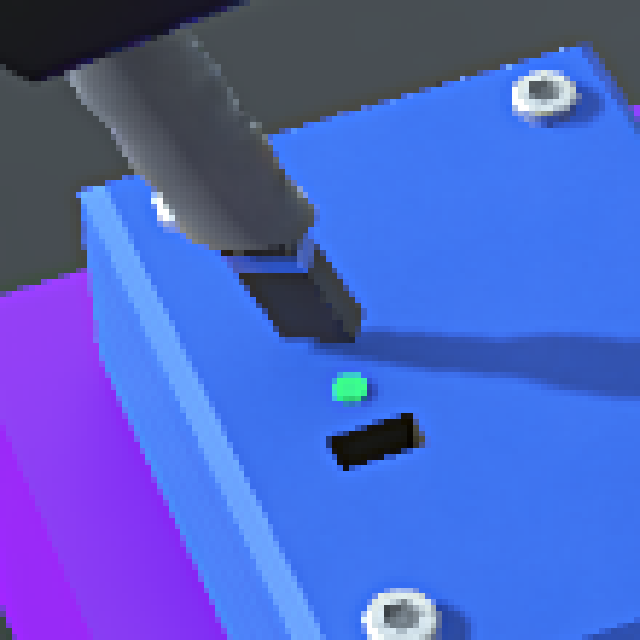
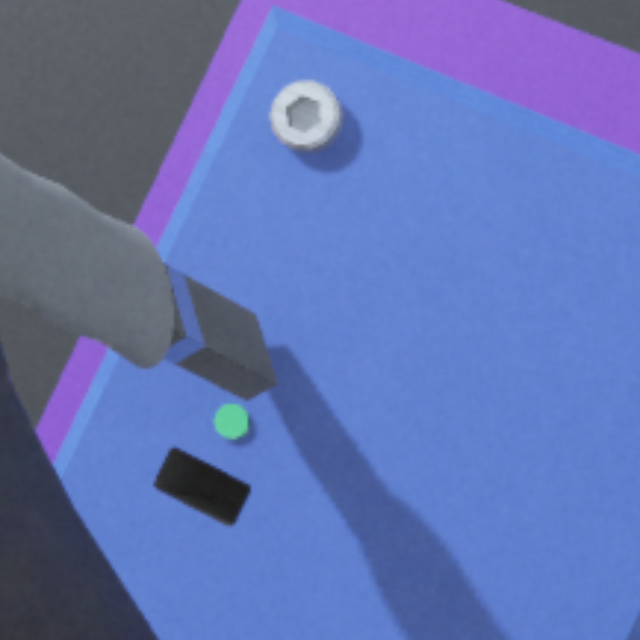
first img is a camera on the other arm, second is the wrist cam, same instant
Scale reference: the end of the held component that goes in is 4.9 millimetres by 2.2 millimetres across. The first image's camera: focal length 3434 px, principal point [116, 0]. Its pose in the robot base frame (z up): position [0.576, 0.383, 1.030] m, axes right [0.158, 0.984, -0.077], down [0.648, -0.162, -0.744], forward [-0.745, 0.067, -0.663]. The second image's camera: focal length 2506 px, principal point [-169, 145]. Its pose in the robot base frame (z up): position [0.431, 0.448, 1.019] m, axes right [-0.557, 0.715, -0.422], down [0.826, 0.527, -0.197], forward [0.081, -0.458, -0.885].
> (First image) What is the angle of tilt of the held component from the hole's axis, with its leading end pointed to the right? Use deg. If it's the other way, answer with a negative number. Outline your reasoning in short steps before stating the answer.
Leading end at [324, 326]
20 mm back along its center line: [181, 128]
If it were straight, that would be at [311, 80]
The difference has a component of 131.5 px to the left
At about 18.12 px/mm, that's 131.5 / 18.12 = 7.3 mm
Its back end leans asin(7.3 / 20) = 21° that way, so its leading end points to the right
Final answer: +21

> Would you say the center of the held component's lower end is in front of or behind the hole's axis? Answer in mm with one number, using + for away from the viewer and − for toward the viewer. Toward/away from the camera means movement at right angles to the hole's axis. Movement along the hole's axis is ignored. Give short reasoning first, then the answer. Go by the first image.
The first image: leading end at [324, 326], hole at [376, 441]
The second image: leading end at [252, 357], hole at [202, 486]
Let g be the gap along the axis, d the offset away from the first image's camera, and s the offset to the right in the first image
s ≈ -2.7 mm
In the first image it looks 6.8 mm out along the axis: 0.65 g + 0.76 d + 0.01 s = 6.8
In the second image it looks -7.8 mm across the axis (down is positive): -0.85 d + 0.52 s = -7.8
Solving: g = 1.7 mm, d = 7.5 mm
Final answer: +7.5

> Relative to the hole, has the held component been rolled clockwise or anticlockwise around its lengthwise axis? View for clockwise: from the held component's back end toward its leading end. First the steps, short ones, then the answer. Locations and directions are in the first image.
Across its leading end, its midline runs from [319, 342] to [330, 311]
Matched to the hole, that would run from [331, 339] to [318, 314]
So it's rolled about 40° clockwise
Final answer: Clockwise

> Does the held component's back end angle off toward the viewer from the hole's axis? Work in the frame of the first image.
Yes
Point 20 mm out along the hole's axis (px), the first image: [366, 196]
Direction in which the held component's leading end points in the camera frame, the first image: [0.43, 0.61, 0.66]
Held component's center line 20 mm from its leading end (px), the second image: [34, 242]
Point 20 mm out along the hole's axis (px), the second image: [87, 456]
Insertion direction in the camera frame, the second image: [0.42, 0.20, 0.89]
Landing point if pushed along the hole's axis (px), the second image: [261, 361]
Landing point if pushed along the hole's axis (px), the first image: [326, 346]
